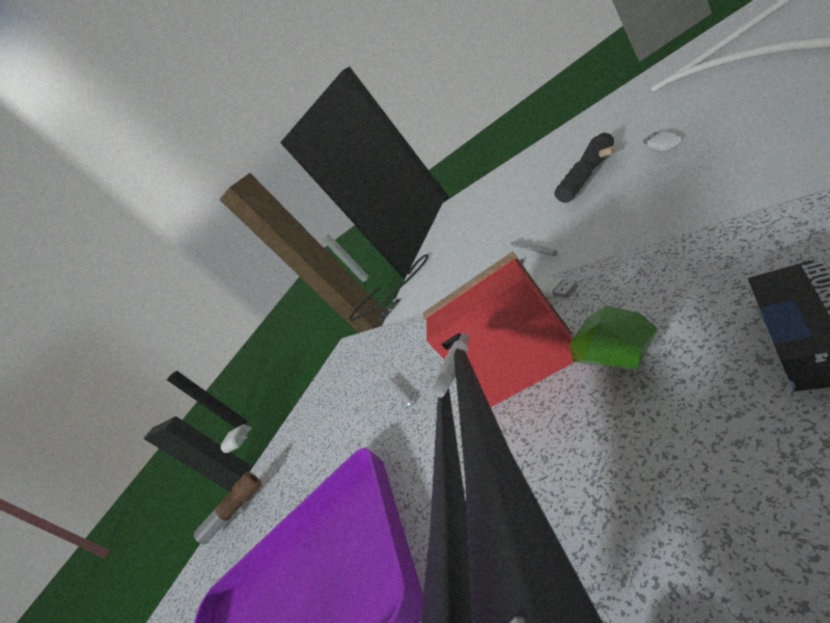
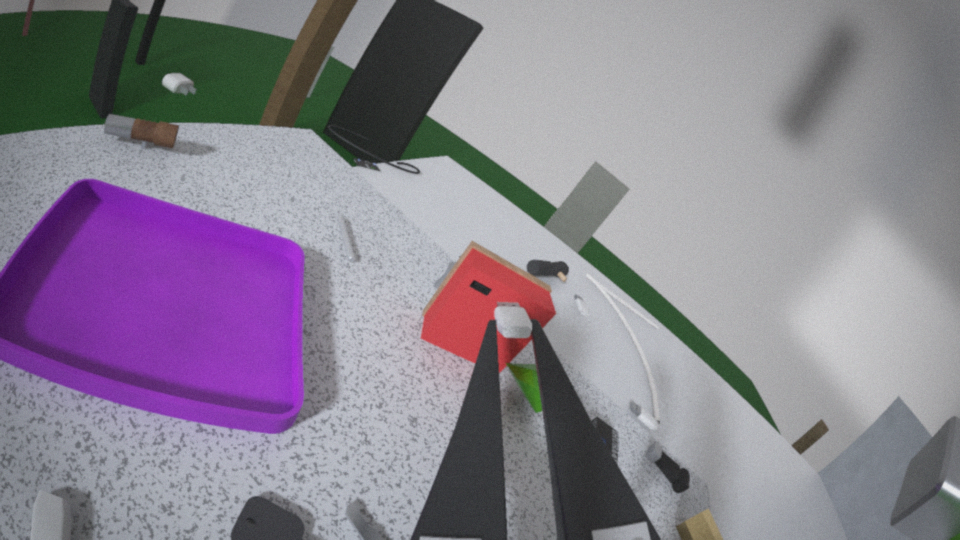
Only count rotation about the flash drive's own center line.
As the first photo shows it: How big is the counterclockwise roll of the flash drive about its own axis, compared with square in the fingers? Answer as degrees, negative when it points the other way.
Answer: -4
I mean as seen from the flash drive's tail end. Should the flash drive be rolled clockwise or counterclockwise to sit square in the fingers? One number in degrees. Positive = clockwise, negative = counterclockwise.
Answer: -4
